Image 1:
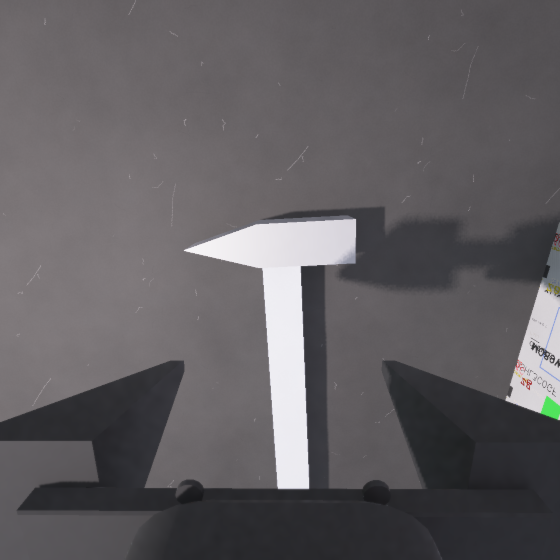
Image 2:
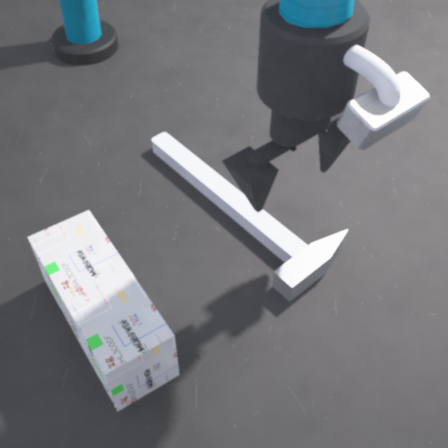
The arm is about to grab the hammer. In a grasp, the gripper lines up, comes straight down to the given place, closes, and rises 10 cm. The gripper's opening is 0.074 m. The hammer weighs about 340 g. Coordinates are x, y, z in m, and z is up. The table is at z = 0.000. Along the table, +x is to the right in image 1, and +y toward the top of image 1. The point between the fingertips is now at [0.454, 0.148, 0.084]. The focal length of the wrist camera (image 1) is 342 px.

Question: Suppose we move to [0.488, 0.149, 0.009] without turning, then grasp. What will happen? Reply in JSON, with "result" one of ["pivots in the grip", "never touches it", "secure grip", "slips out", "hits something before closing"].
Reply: {"result": "hits something before closing"}

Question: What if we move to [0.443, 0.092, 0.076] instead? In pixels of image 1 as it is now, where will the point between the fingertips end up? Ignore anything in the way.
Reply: [256, 470]

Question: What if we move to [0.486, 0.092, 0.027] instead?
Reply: [338, 401]

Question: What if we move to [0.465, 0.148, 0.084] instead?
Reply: [310, 365]

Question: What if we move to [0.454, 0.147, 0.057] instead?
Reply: [282, 336]

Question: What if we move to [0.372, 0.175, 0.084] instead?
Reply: [52, 295]

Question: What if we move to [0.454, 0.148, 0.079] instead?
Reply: [282, 358]

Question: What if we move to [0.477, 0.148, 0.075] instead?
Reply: [338, 354]

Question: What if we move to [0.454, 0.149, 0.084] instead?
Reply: [282, 361]
